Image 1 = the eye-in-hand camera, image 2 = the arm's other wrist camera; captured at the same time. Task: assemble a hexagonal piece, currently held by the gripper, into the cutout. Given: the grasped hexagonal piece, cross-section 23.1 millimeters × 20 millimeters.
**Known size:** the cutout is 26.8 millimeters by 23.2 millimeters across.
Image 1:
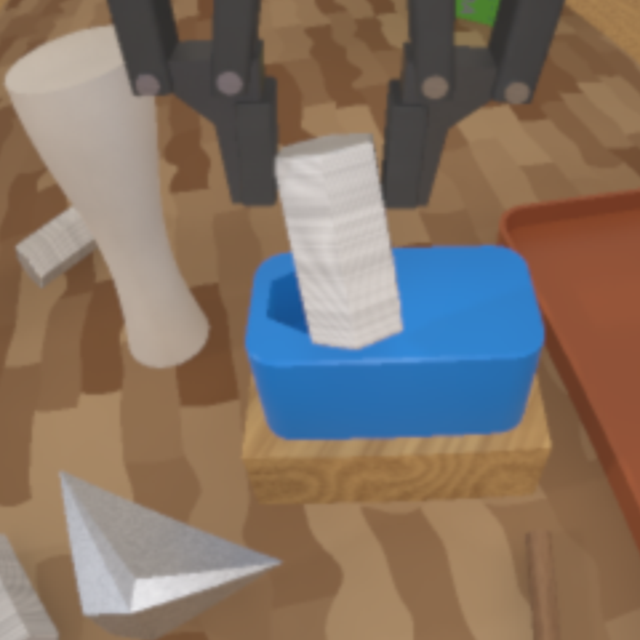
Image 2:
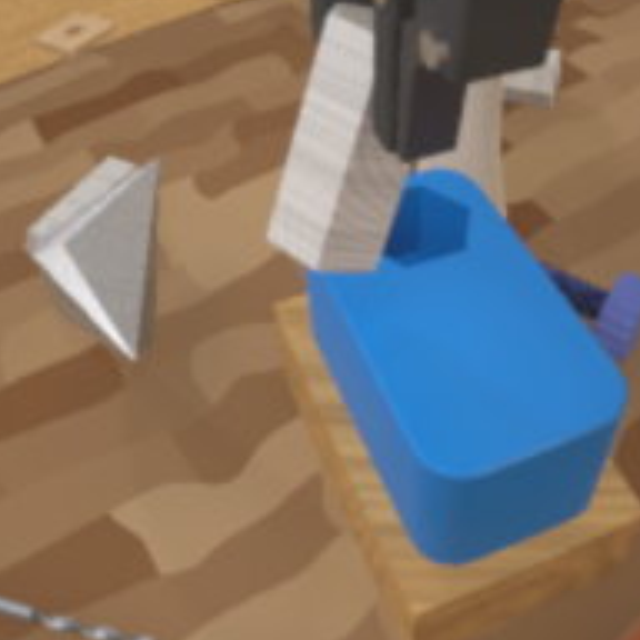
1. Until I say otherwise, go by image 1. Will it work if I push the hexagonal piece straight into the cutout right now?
No. Tilt the hexagonal piece's tail end 5° right and 23° closer to the camera, pivoting on its tip. Move the hexagonal piece 0.011 m left and 0.025 m farther from the camera. Then slide it straight in.
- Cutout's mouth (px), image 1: (311, 297)
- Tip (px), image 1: (358, 327)
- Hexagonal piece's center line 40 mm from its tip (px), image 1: (325, 154)
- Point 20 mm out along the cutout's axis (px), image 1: (303, 240)
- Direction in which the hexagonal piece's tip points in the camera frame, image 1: [0.17, 0.89, 0.42]
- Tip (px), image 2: (324, 244)
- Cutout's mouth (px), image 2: (413, 223)
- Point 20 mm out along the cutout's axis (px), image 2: (414, 147)
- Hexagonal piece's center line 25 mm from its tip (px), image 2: (362, 119)
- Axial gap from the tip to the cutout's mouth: 0.014 m
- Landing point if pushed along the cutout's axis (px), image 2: (329, 296)
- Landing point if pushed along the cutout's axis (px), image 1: (360, 365)

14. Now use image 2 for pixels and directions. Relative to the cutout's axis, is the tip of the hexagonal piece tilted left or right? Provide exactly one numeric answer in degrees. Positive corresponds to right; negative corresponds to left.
-18

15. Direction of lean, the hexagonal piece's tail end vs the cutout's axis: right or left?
Right

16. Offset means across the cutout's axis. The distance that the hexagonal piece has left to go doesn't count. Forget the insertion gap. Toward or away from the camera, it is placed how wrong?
Too much toward the camera

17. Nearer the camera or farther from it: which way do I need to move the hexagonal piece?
Farther from it.
